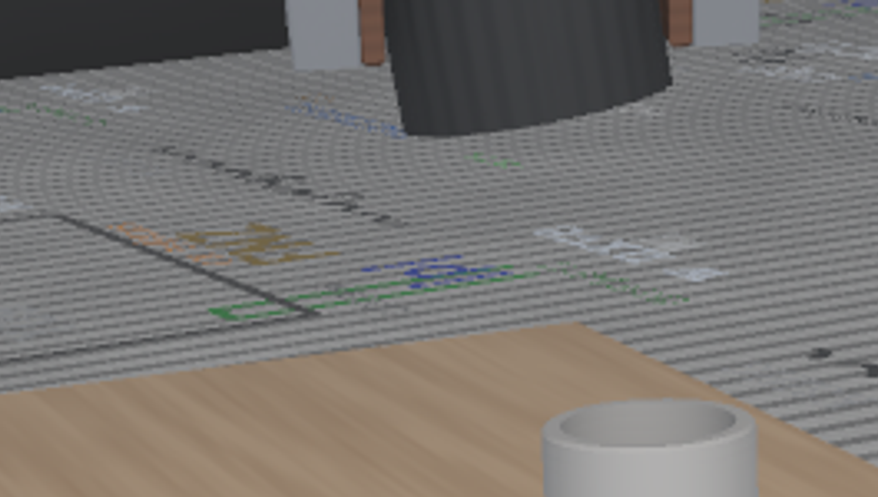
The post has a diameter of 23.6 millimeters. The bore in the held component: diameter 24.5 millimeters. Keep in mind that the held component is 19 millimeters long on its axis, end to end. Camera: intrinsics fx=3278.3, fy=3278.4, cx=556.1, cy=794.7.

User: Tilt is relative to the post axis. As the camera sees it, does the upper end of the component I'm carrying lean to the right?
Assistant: No
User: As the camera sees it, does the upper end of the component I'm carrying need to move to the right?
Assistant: Yes
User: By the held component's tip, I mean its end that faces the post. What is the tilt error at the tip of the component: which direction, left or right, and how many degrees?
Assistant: Right, 8°
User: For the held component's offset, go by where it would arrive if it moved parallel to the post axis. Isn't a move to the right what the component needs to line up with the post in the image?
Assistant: Yes
